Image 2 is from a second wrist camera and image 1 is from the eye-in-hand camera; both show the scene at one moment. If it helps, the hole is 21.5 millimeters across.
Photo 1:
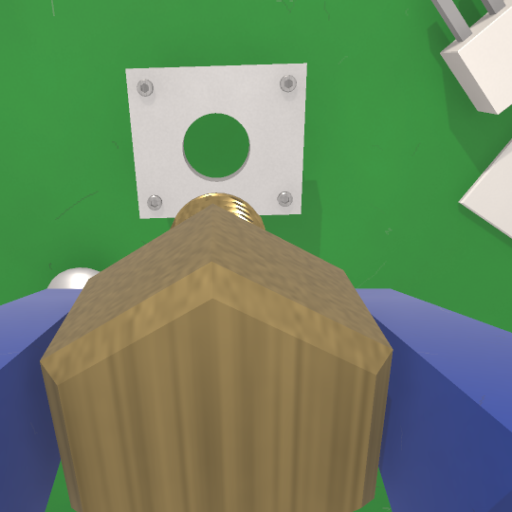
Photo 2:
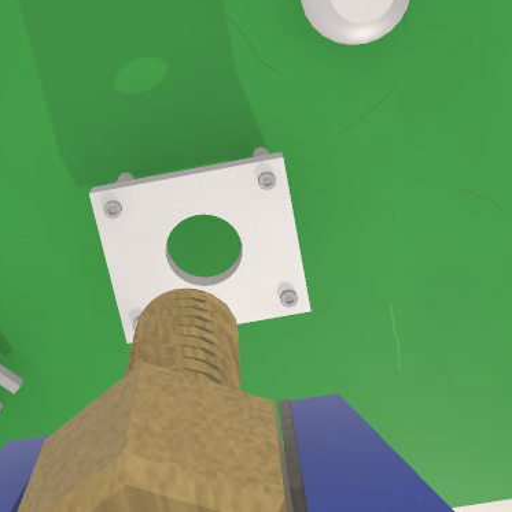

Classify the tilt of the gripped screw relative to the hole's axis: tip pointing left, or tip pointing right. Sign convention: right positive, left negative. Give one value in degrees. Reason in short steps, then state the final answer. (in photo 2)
Tip at (187, 332)
30 mm back along its center line: (176, 438)
If it were straight, that would be at (177, 438)
The difference has a component of 1.2 px left
At about 6.79 px/mm, that's 1.2 / 6.79 = 0.2 mm
Its rear end leans asin(0.2 / 30) = 0° that way
Answer: 0
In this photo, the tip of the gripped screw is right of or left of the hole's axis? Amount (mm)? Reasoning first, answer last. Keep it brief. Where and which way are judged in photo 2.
Tip at (187, 332), hole at (204, 250)
Gap along the axis ≈ 58.9 mm
Pushed straight in, it lands at (197, 222)
Its miss has a component of 8.9 px left
Scale that way ≈ 3.6 px/mm
Offset = 8.9 / 3.6 = 2.5 mm
Answer: left, 2.5 mm
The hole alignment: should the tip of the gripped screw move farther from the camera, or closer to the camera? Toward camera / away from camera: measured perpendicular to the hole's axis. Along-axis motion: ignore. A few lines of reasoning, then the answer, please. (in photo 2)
Tip at (187, 332), hole at (204, 250)
Gap along the axis ≈ 58.9 mm
Pushed straight in, it lands at (197, 222)
Its miss has a component of 27.4 px closer to the camera
Scale that way ≈ 3.37 px/mm
Offset = 27.4 / 3.37 = 8.1 mm
Answer: farther
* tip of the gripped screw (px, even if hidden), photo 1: (217, 237)
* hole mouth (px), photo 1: (216, 148)
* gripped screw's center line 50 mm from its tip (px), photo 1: (219, 400)
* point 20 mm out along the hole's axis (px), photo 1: (216, 160)
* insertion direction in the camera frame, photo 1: [0.00, -0.38, 0.93]
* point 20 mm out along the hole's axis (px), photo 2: (202, 282)
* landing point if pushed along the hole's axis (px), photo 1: (217, 175)
